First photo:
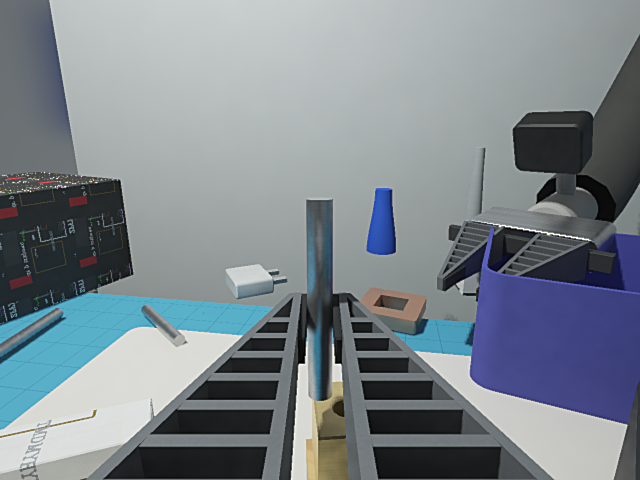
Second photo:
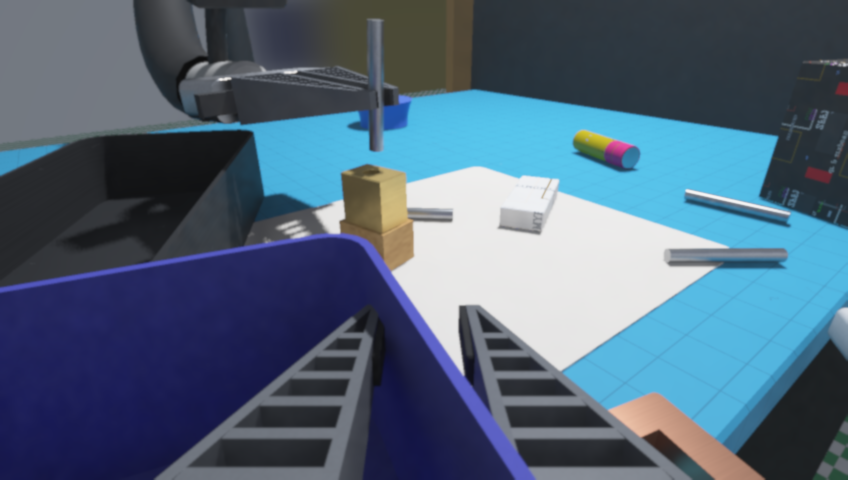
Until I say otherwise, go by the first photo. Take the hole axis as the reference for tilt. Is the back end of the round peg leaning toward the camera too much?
No
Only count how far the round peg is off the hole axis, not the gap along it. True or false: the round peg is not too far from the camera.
True
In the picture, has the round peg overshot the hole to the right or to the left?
It has overshot to the left.
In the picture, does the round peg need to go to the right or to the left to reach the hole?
It needs to go to the right.
